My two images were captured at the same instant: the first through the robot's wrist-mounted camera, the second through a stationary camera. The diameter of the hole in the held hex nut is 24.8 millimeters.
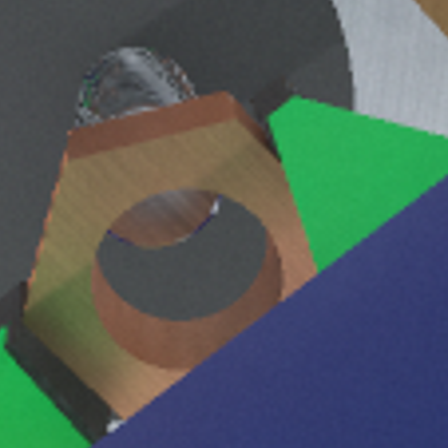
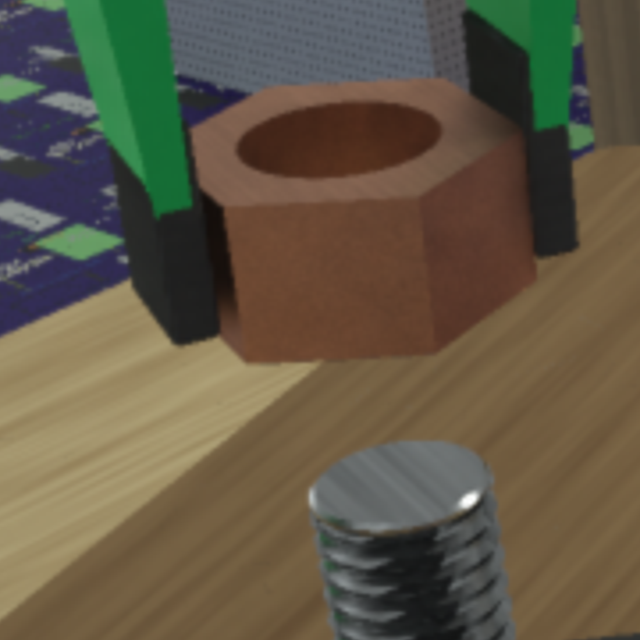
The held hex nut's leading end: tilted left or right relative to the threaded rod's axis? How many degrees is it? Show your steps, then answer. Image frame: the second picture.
Leading end at (358, 291)
20 mm back along its center line: (339, 141)
If it were straight, that would be at (334, 141)
The difference has a component of 5.7 px right
At about 8.39 px/mm, that's 5.7 / 8.39 = 0.7 mm
Its rear end leans asin(0.7 / 20) = 2° that way, so its leading end points left
Answer: Left, 2 degrees
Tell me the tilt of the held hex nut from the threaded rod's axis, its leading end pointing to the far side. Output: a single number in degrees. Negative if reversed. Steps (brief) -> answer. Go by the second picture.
If it were straight, the held hex nut would be seen about 66° from end-on
It's seen about 65° from end-on
Its rear end leans 66 - 65 = 1° to the near side, so its leading end points to the far side
Answer: 1
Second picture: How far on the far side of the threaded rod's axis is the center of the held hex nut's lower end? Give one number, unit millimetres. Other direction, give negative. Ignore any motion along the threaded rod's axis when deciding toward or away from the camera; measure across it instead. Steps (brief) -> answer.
The second picture: leading end at (358, 291), threaded rod at (399, 480)
The first picture: leading end at (180, 238), threaded rod at (153, 179)
Let g be the gap along the axis, d the offset away from the second picture's camera, and s the offset to the right in the second picture
s ≈ -1.2 mm
In the second picture it looks 23.9 mm out along the axis: 0.88 g + 0.47 d = 23.9
In the first picture it looks 9.2 mm out along the axis: 0.24 g + 0.96 d + 0.17 s = 9.2
Solving: g = 25.3 mm, d = 3.5 mm
Answer: 3.5
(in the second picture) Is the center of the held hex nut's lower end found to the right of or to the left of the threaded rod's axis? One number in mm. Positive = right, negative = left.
-1.2
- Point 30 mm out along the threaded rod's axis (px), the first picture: (165, 229)
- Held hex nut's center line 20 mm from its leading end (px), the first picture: (186, 281)
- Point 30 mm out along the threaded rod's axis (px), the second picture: (364, 266)
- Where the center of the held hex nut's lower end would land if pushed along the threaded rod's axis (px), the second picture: (387, 469)
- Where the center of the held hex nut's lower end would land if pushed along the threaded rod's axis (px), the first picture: (169, 196)
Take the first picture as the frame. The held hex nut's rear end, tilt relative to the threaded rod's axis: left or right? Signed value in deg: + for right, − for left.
-2
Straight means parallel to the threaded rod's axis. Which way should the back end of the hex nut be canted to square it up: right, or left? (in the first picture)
It should be canted right.
